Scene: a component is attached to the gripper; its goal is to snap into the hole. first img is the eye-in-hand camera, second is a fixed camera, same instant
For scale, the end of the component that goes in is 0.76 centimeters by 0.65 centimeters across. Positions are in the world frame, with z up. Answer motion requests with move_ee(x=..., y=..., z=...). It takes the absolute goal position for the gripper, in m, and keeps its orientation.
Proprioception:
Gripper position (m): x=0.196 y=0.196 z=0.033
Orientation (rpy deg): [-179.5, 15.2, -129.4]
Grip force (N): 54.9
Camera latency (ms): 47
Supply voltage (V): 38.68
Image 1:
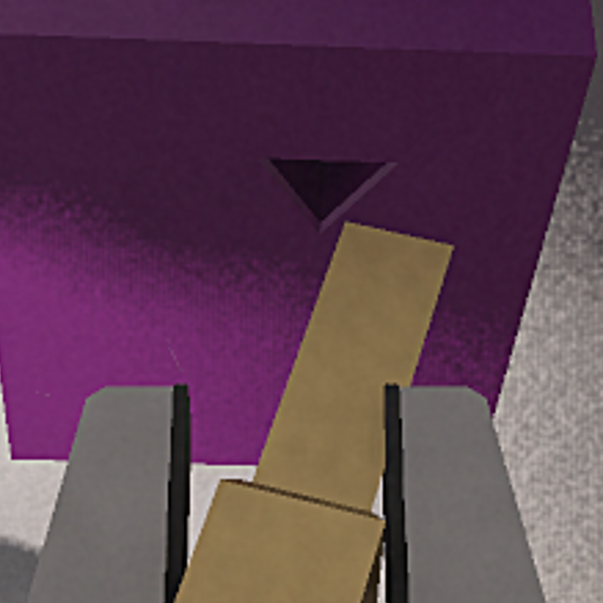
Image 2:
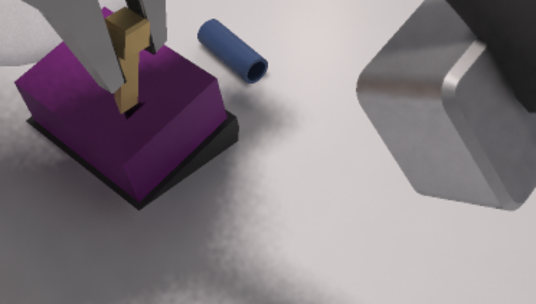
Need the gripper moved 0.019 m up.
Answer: move_ee(x=0.196, y=0.196, z=0.052)
